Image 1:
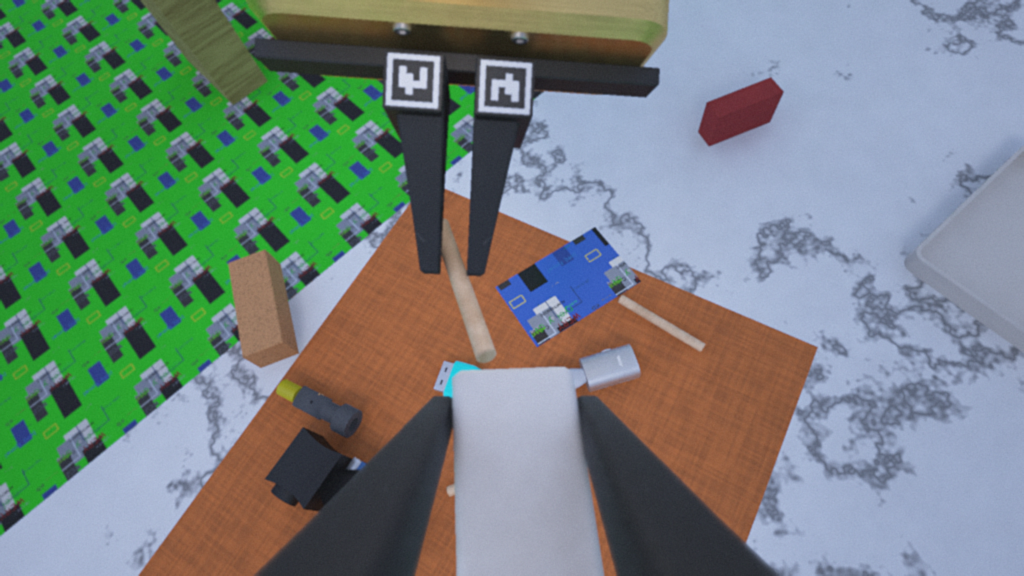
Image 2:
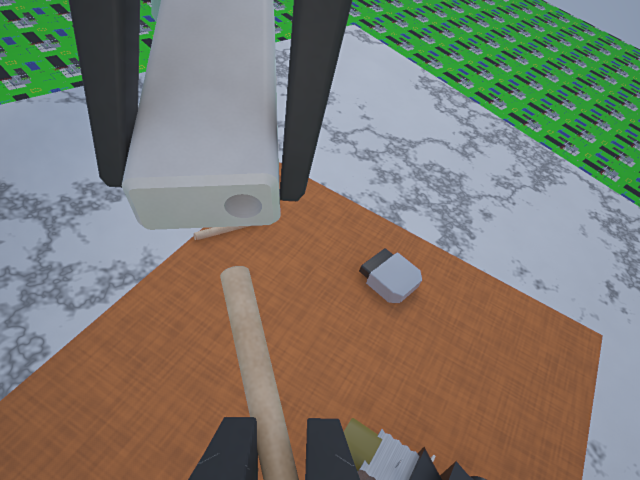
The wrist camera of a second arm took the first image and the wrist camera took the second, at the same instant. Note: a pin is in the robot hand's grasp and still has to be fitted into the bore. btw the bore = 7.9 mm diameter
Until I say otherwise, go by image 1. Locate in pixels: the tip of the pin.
[486, 357]
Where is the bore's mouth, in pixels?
[481, 380]
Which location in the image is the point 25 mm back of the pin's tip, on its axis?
[465, 295]
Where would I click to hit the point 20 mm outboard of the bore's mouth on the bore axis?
[477, 315]
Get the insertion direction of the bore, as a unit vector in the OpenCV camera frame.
[0.08, 0.83, -0.55]
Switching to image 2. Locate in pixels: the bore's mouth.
[243, 206]
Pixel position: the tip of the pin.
[234, 271]
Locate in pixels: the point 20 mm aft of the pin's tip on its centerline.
[255, 364]
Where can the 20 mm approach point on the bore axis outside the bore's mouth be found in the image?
[241, 289]
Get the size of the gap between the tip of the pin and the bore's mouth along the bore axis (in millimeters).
10.8
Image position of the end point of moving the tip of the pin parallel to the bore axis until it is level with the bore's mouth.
[235, 229]
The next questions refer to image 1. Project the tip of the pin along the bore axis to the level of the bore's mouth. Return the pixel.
[488, 392]
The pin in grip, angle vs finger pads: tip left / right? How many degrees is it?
17 degrees right
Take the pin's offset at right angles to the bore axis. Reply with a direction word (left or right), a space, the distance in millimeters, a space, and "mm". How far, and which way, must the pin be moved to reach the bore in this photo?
left 1.9 mm
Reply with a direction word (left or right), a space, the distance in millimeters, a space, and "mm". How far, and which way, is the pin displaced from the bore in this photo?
right 1.9 mm
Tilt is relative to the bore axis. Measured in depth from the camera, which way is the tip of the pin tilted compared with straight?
Toward the camera
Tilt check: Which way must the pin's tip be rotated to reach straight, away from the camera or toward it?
The tip must be rotated 10° away from the camera.
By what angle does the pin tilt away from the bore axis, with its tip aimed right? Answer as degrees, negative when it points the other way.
13
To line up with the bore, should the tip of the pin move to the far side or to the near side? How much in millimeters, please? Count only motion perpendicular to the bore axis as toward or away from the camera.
8.2 mm to the near side
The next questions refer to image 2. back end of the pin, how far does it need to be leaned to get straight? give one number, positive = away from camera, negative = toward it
-9°
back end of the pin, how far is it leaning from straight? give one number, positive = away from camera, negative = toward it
+9°
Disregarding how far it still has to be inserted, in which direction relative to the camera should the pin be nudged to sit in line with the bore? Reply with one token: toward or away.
toward
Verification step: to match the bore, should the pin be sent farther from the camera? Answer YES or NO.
NO
